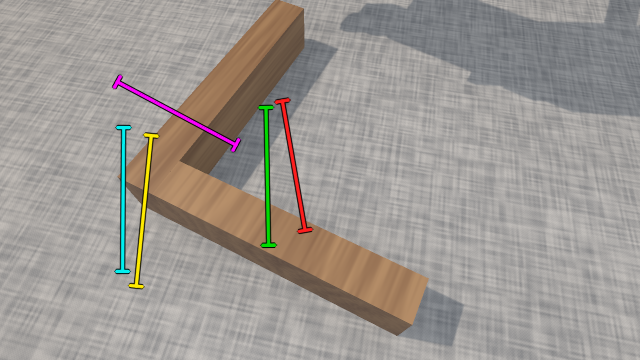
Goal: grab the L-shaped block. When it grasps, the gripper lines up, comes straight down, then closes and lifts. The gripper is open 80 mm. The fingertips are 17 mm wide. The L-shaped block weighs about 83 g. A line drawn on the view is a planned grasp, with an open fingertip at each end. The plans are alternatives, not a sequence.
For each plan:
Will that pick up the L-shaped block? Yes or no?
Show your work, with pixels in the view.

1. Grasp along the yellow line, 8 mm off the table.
Open fingertips: (151, 135) and (136, 286)
Way in: clear.
The fingers overlap it by 20 mm from their tips.
They meet a corner or a slope.
That's too steep for friction to hold.
Answer: No

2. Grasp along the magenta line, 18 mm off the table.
Open fingertips: (117, 81) and (235, 144)
Way in: clear.
The fingers overlap it by 11 mm from their tips.
Width at the pads: 18 mm
Once gripped, the pads press on it head-on.
Weight: about 83 g
Center of mass: (252, 158), 31 mm horizontally from the middle of where it's gripped
The pads can hold that.
Answer: Yes
